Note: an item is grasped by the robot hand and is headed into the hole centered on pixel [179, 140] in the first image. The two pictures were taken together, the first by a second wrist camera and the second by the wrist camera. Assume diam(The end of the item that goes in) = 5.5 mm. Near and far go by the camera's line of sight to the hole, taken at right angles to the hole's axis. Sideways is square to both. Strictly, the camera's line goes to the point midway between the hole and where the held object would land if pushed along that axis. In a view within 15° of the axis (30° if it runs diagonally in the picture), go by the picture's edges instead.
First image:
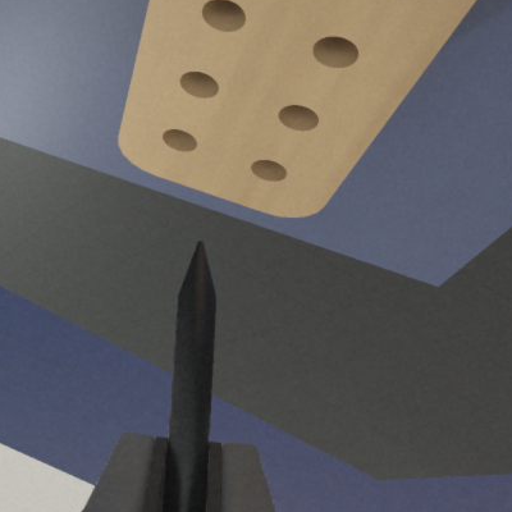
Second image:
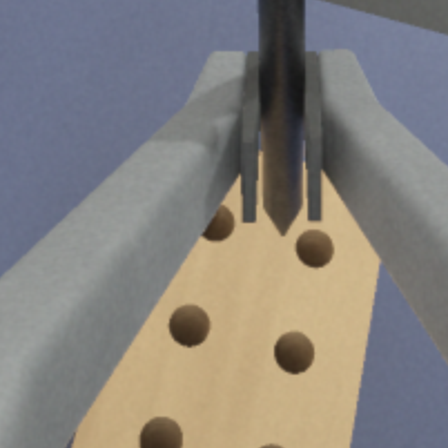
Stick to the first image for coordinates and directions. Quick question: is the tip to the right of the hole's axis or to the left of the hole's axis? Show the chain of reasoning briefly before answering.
Tip at [200, 241], hole at [179, 140]
Gap along the axis ≈ 21.3 mm
Pushed straight in, it lands at [232, 130]
Its miss has a component of 47.5 px right
Scale that way ≈ 5.99 px/mm
Offset = 47.5 / 5.99 = 7.9 mm
So: Right
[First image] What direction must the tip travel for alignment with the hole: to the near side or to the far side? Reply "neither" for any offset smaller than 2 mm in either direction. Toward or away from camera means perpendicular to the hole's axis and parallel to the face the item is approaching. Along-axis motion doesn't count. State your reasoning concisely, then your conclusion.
The first image: tip at [200, 241], hole at [179, 140]
The second image: tip at [283, 233], hole at [314, 248]
Let g be the gap along the axis, d the offset away from the first image's camera, and s the offset to the right in the first image
s ≈ 7.9 mm
In the first image it looks 13.2 mm out along the axis: 0.82 g + 0.57 d - 0.02 s = 13.2
In the second image it looks -0.6 mm out along the axis: 0.39 g + 0.86 d - 0.33 s = -0.6
Solving: g = 21.4 mm, d = -7.4 mm
So: Far side
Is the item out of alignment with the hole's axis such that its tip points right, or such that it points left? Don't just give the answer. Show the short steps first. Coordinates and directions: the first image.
Tip at [200, 241]
30 mm back along its center line: [187, 461]
If it were straight, that would be at [142, 445]
The difference has a component of 49.3 px right
At about 7.89 px/mm, that's 49.3 / 7.89 = 6.2 mm
Its rear end leans asin(6.2 / 30) = 12° that way, so its tip points left
So: Left
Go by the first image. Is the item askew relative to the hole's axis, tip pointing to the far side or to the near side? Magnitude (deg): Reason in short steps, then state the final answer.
If it were straight, the item would be seen about 62° from end-on
It's seen about 71° from end-on
Its rear end leans 71 - 62 = 9° to the far side, so its tip points to the near side
So: Near side, 9 degrees
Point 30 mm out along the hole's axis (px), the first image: [127, 297]
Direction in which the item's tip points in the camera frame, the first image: [0.09, -0.89, 0.45]
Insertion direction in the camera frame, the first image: [0.29, -0.78, 0.56]
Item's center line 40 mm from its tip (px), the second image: [282, 59]
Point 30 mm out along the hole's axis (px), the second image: [358, 172]
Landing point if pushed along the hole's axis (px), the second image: [257, 284]
